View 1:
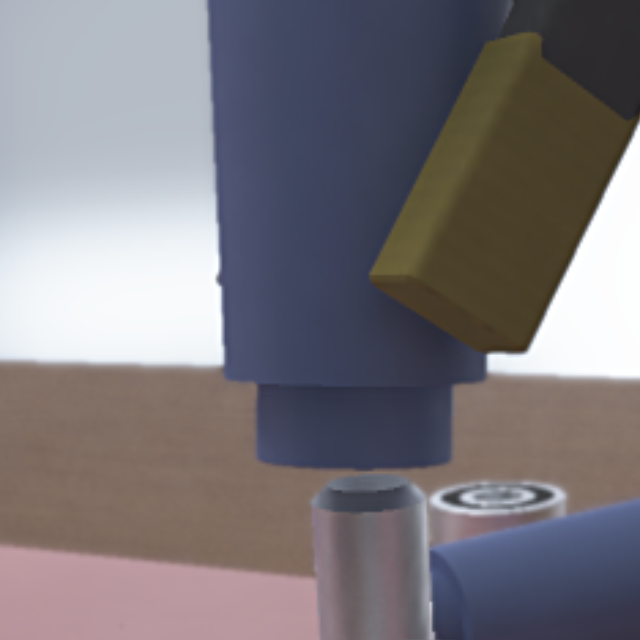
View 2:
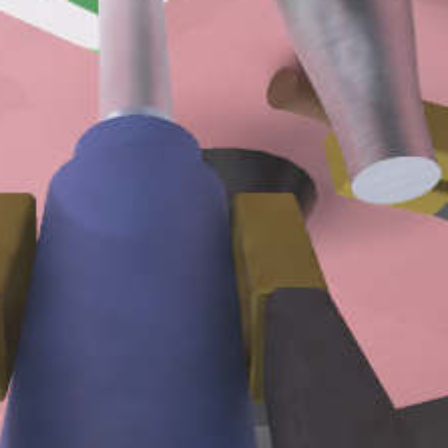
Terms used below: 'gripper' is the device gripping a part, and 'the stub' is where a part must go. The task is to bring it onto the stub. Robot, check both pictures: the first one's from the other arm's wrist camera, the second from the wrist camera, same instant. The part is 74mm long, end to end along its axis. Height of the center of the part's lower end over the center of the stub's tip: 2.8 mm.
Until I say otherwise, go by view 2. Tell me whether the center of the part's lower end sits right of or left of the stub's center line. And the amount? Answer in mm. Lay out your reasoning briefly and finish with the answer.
Leading end at [138, 156], stub at [137, 137]
Gap along the axis ≈ 2.8 mm
Pushed straight on, it lands at [137, 142]
Its miss has a component of 0.6 px left
Scale that way ≈ 5.63 px/mm
Offset = 0.6 / 5.63 = 0.1 mm
So: Left, 0.1 mm

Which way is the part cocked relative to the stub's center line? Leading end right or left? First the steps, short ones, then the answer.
Leading end at [138, 156]
30 mm back along its center line: [133, 317]
If it were straight, that would be at [146, 326]
The difference has a component of 12.5 px left
At about 6.69 px/mm, that's 12.5 / 6.69 = 1.9 mm
Its rear end leans asin(1.9 / 30) = 4° that way, so its leading end points right
So: Right

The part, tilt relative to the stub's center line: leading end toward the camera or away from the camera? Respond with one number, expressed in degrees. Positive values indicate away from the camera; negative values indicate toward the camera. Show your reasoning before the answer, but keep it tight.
If it were straight, the part would be seen about 57° from end-on
It's seen about 51° from end-on
Its rear end leans 57 - 51 = 6° toward the camera, so its leading end points away from the camera
So: 6

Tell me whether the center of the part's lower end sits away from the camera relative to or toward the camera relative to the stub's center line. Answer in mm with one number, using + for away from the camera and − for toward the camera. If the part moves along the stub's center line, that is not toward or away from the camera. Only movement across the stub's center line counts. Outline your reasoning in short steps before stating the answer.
View 2: leading end at [138, 156], stub at [137, 137]
View 1: leading end at [353, 460], stub at [367, 482]
Let g be the gap along the axis, d the offset away from view 2's camera, and s the offset to the right in view 2
s ≈ -0.1 mm
In view 2 it looks 3.2 mm out along the axis: 0.83 g + 0.56 d = 3.2
In view 1 it looks -1.4 mm across the axis (right is positive): -0.89 d + 0.46 s = -1.4
Solving: g = 2.8 mm, d = 1.5 mm
So: 1.5
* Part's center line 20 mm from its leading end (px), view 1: [355, 285]
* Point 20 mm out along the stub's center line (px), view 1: [358, 310]
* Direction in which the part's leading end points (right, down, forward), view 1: [0.00, 0.99, 0.11]
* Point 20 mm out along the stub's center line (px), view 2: [142, 242]
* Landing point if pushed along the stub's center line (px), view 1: [355, 484]

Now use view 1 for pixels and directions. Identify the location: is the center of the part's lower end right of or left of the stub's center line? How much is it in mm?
Left, 1.4 mm
